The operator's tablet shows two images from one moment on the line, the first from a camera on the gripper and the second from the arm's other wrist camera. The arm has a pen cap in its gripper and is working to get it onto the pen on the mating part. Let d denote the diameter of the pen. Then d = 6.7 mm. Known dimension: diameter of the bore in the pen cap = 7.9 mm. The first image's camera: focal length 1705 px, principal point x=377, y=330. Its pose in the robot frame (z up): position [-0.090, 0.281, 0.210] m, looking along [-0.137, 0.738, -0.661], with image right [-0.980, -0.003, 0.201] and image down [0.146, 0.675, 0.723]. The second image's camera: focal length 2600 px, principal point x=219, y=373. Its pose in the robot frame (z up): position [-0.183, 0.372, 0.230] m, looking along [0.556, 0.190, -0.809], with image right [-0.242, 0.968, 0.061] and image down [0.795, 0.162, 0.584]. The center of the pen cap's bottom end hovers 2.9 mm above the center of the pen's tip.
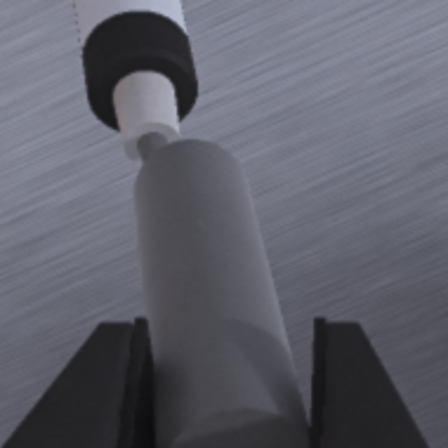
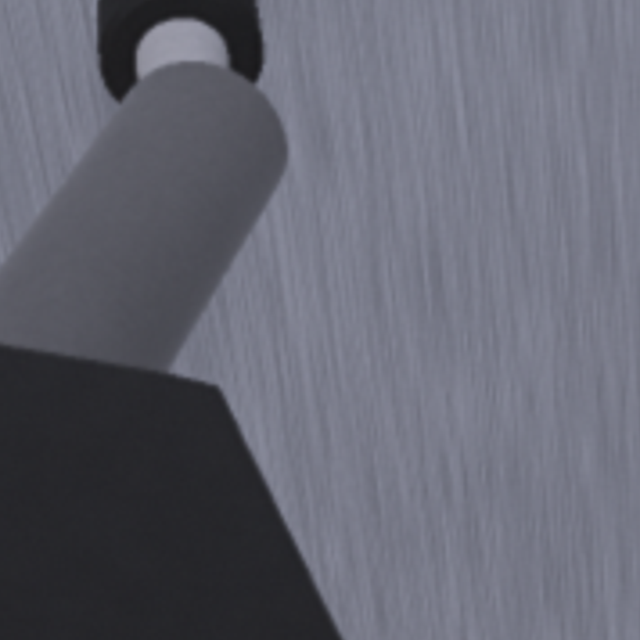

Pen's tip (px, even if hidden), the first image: x=158, y=178
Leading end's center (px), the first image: x=191, y=192
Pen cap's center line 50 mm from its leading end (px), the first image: x=232, y=433
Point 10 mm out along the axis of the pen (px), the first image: x=169, y=244
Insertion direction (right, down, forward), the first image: [-0.20, -0.72, 0.66]
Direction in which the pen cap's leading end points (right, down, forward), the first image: [-0.16, -0.45, 0.88]
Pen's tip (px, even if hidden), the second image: x=191, y=156
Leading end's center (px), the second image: x=203, y=139
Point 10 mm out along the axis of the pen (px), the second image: x=199, y=234
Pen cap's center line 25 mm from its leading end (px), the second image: x=80, y=324
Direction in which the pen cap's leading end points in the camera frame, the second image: [0.29, -0.51, 0.81]
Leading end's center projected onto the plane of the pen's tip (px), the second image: x=201, y=117
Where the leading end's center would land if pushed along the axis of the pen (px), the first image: x=187, y=173

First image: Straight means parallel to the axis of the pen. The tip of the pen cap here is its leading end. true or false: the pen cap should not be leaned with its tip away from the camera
true

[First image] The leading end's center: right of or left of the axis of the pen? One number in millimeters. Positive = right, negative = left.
3

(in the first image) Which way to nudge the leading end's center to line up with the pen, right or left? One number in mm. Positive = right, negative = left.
-3

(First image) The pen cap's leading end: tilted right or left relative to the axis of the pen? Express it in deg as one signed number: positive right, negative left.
1

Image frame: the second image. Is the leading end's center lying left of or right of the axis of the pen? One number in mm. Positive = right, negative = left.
1
